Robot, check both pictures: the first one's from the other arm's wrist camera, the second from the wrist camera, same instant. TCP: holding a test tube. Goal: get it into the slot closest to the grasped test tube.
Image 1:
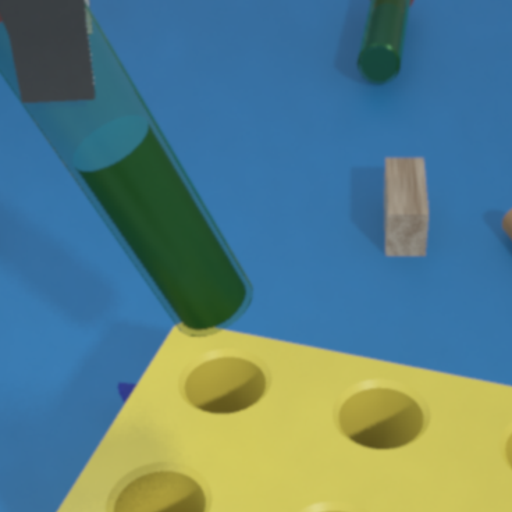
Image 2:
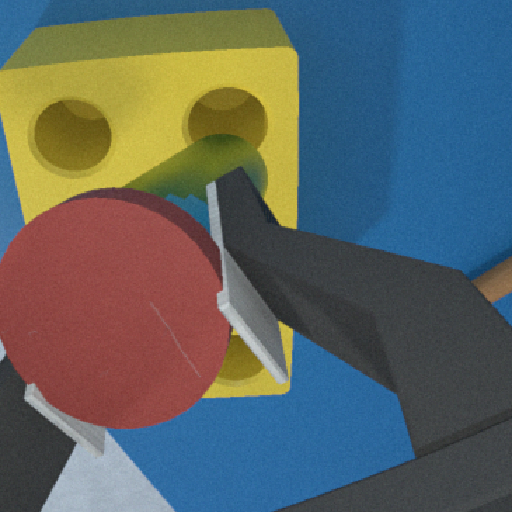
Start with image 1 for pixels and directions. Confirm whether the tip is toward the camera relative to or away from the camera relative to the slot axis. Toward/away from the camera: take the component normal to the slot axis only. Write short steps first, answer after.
Image 1: tip at [215, 306], slot at [224, 380]
Image 2: tip at [223, 177], slot at [228, 127]
Let g be the gap along the axis, d the offset away from image 1's camera, and s the offset to the right in image 1
s ≈ -0.3 mm
In image 1 it looks 22.7 mm out along the axis: 0.72 g + 0.69 d = 22.7
In image 2 it looks -3.4 mm across the axis (right is positive): 0.93 d + 0.37 s = -3.4
Solving: g = 34.9 mm, d = -3.5 mm
So: toward
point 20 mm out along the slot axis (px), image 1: [219, 335]
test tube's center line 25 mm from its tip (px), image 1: [177, 247]
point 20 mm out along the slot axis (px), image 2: [231, 152]
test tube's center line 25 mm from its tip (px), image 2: [210, 193]
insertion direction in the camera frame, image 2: [0.04, -0.60, 0.80]
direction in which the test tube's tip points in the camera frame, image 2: [0.22, -0.31, 0.92]
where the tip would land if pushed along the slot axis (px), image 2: [218, 130]
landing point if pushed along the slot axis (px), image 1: [224, 387]
